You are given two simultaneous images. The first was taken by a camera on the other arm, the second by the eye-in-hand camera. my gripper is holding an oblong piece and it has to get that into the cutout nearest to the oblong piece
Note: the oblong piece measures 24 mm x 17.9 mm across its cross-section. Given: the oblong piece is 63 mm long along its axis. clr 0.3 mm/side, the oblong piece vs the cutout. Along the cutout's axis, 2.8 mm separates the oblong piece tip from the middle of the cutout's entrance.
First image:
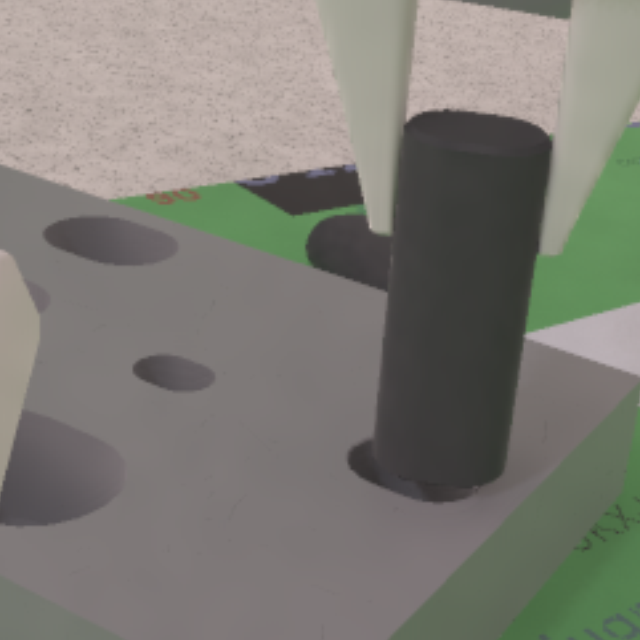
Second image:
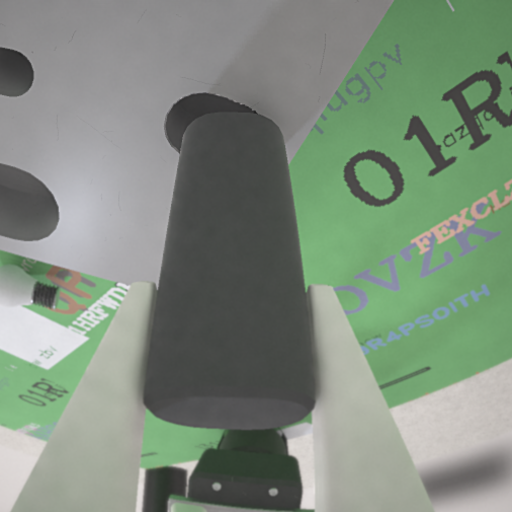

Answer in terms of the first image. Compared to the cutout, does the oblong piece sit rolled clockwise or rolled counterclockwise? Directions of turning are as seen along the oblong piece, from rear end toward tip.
Counterclockwise
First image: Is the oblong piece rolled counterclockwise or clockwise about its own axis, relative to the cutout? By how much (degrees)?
23° counterclockwise
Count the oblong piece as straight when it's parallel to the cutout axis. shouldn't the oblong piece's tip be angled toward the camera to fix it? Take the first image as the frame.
yes
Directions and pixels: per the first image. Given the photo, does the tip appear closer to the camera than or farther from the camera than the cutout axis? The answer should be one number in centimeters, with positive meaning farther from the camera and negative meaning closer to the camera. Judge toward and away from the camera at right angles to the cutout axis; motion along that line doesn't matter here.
-0.1
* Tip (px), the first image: x=438, y=460
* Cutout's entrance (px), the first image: x=413, y=467
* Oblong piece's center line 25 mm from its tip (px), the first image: x=453, y=337
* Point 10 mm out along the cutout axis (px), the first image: x=420, y=418
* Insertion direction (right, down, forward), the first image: [-0.11, 0.93, 0.35]
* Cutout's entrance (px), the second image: x=215, y=132
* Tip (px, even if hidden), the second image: x=233, y=142
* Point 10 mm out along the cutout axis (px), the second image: x=214, y=154
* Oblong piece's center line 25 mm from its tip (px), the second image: x=232, y=216
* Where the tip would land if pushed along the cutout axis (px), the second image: x=233, y=136
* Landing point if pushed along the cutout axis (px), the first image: x=436, y=474
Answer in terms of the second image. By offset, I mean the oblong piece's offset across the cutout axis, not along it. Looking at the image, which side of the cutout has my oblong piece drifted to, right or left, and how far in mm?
Right, 4 mm
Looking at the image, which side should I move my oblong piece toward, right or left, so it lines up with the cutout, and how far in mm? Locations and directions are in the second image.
Left, 4 mm
